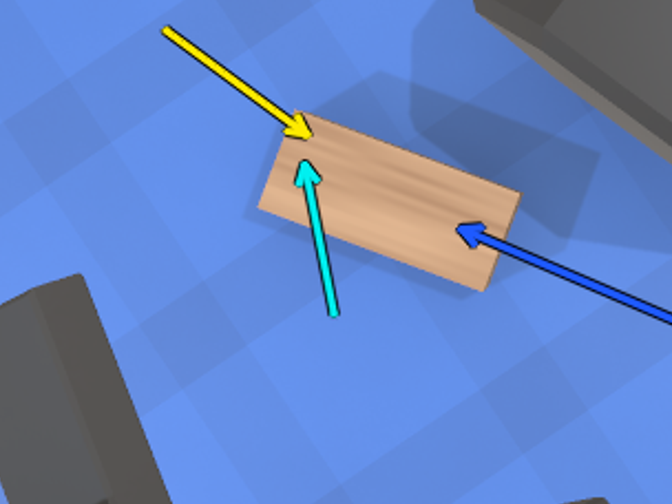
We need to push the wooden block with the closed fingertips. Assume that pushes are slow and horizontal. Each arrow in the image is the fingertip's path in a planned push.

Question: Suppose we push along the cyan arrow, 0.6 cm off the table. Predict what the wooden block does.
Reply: It slides, and turns clockwise by about 30° (seen from above).

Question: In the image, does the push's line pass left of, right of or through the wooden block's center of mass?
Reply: Left of it

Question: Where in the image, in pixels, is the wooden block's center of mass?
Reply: (393, 200)

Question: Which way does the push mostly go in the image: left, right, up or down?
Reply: up

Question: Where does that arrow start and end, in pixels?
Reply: From (334, 313) to (304, 164)
